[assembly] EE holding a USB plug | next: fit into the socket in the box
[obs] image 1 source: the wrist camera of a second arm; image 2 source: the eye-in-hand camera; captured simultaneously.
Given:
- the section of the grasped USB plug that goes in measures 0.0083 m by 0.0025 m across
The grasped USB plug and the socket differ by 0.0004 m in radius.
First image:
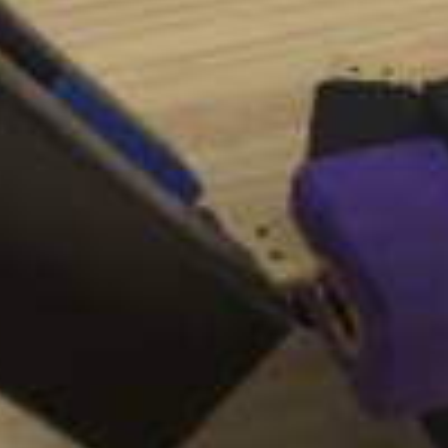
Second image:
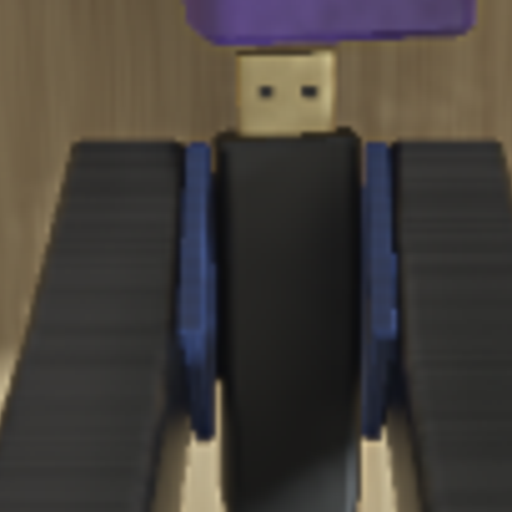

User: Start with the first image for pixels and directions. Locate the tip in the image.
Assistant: [304, 248]

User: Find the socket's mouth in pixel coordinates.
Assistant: [337, 305]

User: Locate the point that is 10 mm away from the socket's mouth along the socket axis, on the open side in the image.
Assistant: [229, 328]

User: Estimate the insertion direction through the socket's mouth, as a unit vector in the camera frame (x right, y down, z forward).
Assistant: [0.95, -0.22, 0.20]

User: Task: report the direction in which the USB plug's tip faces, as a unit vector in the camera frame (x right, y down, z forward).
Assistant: [0.95, -0.22, 0.21]

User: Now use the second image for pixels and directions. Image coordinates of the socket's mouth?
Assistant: [348, 31]

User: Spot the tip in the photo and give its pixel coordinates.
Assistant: [285, 50]

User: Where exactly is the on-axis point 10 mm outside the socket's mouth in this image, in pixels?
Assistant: [348, 147]

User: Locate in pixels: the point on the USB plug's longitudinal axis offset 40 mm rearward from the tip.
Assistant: [290, 498]

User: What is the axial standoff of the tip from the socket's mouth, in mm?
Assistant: 1 mm

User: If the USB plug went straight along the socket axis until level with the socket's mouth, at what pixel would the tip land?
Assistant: [285, 36]

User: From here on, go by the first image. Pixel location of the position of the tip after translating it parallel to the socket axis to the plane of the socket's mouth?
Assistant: [315, 245]

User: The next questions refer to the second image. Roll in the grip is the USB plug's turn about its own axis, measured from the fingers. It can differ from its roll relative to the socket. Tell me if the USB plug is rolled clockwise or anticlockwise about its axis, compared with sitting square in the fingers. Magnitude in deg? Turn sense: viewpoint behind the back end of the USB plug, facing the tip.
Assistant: clockwise, 9.2°

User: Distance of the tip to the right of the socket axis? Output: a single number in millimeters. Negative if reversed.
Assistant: -5

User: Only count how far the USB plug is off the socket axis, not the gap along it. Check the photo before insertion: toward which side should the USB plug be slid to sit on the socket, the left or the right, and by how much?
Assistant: The right, 5 mm

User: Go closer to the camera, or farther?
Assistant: Farther.

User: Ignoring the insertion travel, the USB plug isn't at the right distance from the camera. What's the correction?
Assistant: Move it farther from the camera.

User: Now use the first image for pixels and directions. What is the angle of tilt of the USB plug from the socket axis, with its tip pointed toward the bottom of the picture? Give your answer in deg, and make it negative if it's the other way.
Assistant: 0.3
